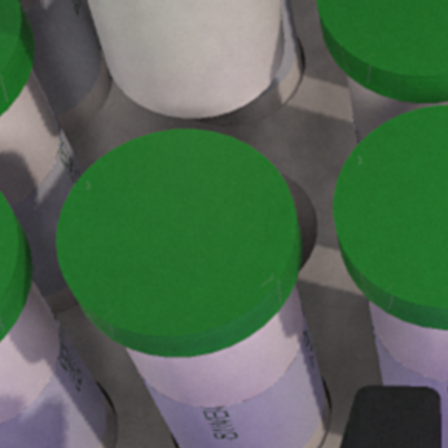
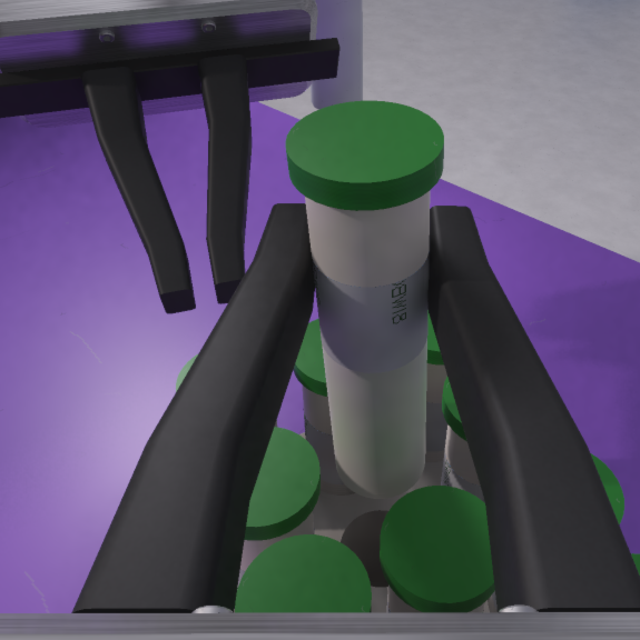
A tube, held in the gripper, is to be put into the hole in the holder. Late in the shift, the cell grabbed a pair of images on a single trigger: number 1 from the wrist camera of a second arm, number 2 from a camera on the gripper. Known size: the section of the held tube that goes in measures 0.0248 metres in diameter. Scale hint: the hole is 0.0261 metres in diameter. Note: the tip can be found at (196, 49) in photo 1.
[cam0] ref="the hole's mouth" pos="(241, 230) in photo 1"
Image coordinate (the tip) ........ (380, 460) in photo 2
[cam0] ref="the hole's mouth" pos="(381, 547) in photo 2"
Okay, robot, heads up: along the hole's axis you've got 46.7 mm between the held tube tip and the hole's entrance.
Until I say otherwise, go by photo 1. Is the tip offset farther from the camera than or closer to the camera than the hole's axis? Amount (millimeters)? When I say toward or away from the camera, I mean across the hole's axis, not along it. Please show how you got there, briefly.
Photo 1: tip at (196, 49), hole at (241, 230)
Photo 2: tip at (380, 460), hole at (381, 547)
Let g be the gap along the axis, d the offset away from photo 1's camera, and s the offset to the right in photo 1
s ≈ 1.8 mm
In photo 1 it looks 25.6 mm out along the axis: 0.54 g + 0.84 d - 0.01 s = 25.6
In photo 2 it looks 22.1 mm out along the axis: 0.5 g - 0.69 d - 0.52 s = 22.1
Solving: g = 46.7 mm, d = 0.5 mm
Answer: Farther, 0.5 mm
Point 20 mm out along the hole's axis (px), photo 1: (219, 164)
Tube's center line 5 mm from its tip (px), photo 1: (191, 25)
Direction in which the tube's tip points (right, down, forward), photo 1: [-0.07, 0.39, 0.92]
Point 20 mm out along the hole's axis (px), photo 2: (382, 510)
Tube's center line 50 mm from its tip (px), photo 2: (374, 335)
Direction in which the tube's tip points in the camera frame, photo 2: [0.02, 0.78, 0.63]
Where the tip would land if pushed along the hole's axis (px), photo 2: (377, 551)
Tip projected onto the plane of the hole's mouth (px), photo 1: (250, 224)
